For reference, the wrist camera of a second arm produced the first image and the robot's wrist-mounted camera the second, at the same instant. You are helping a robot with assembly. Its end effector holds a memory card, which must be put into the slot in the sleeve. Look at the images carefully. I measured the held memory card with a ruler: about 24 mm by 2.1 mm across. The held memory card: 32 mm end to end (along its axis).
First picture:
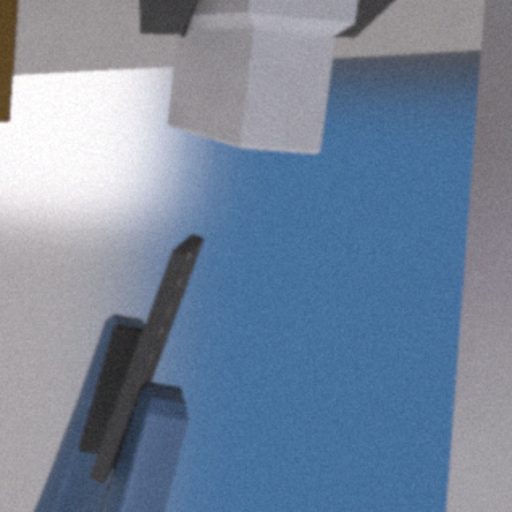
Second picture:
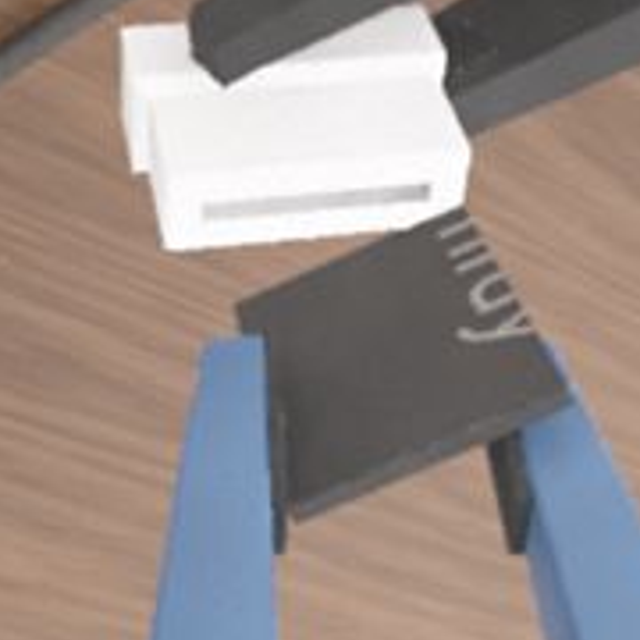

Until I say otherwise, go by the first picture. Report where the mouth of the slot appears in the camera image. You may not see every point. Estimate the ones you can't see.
(236, 139)
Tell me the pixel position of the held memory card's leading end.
(190, 242)
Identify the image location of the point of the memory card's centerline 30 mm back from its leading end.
(116, 443)
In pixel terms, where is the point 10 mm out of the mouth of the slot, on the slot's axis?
(227, 213)
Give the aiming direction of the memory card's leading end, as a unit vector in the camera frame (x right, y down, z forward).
[0.32, -0.93, -0.18]
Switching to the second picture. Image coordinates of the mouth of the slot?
(317, 202)
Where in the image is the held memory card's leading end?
(349, 261)
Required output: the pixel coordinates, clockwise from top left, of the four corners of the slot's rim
(201, 202), (433, 180), (430, 201), (200, 223)
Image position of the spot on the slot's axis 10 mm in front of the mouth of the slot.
(338, 265)
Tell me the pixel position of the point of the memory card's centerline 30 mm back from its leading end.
(424, 442)
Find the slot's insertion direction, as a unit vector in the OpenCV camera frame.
[-0.16, -0.64, 0.75]
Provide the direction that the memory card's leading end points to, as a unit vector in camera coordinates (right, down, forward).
[-0.12, -0.45, 0.88]
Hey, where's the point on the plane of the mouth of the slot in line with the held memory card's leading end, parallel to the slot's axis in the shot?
(317, 168)
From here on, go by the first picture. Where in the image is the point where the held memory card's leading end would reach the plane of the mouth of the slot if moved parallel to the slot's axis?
(202, 136)
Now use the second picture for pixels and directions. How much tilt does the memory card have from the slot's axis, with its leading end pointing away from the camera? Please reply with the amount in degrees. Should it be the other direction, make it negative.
14
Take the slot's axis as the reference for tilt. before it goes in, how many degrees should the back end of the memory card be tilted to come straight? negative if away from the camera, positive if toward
-14°
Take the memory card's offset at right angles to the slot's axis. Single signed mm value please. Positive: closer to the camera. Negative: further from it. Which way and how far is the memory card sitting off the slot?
4
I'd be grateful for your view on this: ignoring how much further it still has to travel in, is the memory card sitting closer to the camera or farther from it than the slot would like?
closer
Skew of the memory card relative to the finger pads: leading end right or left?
Left
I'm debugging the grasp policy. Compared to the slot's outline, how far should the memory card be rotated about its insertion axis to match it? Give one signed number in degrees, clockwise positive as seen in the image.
23°
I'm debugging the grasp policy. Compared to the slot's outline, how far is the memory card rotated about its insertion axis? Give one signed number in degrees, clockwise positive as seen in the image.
-23°
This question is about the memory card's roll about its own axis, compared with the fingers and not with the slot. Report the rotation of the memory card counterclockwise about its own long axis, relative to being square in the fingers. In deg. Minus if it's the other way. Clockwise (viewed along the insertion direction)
24
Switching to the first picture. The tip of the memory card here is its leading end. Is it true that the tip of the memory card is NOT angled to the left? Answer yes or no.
yes
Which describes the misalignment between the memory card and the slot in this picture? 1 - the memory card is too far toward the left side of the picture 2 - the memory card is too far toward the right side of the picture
1
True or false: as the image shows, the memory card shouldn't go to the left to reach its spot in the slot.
True
